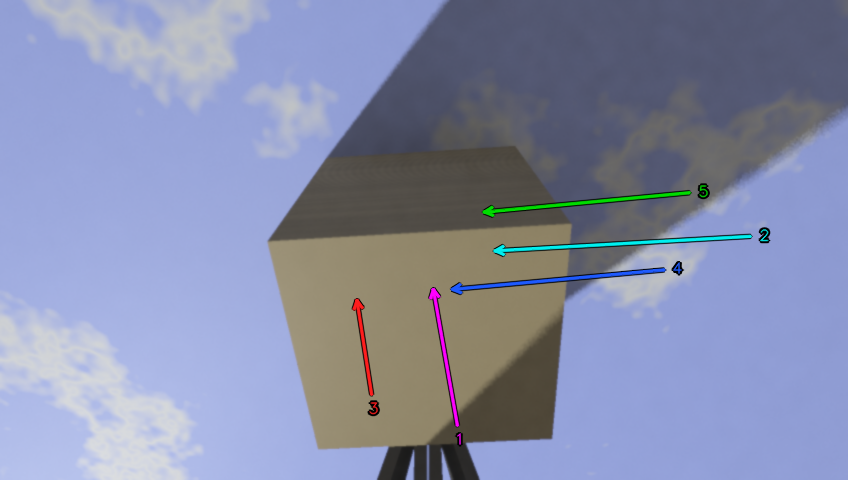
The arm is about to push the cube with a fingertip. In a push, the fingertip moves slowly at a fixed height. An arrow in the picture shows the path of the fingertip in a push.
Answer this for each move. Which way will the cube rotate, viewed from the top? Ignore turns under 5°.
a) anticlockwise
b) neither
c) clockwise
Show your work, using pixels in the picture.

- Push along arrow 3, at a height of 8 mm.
Center of mass: [426, 282]
Path: [371, 394] to [357, 300]
Looking along the push, its line passes 14 mm left of the center of mass.
Pushing on the left turns it clockwise.
Answer: c
